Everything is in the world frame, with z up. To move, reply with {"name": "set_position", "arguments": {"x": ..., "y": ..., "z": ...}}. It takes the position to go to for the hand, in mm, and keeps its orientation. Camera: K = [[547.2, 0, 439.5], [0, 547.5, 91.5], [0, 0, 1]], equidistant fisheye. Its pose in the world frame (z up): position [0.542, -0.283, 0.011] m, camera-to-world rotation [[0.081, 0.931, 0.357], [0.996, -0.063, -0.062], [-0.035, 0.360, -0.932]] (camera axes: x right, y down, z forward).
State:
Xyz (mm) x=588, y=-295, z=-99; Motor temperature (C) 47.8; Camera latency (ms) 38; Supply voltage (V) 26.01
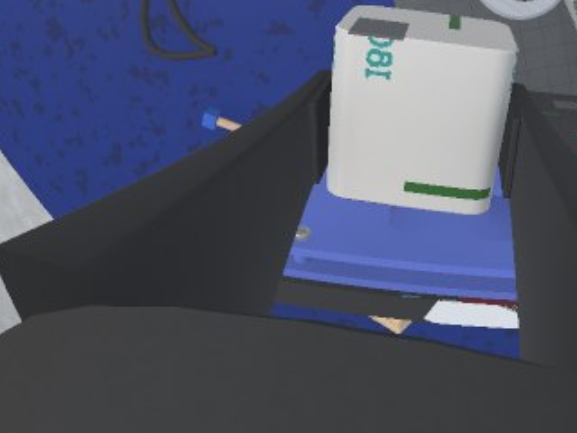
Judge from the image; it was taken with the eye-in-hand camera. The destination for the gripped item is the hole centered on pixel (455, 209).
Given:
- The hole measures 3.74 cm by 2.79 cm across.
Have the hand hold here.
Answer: {"name": "set_position", "arguments": {"x": 588, "y": -295, "z": -99}}
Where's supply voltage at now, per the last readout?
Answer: 26.01 V
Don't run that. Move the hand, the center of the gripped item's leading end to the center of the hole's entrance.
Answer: {"name": "set_position", "arguments": {"x": 615, "y": -287, "z": -127}}
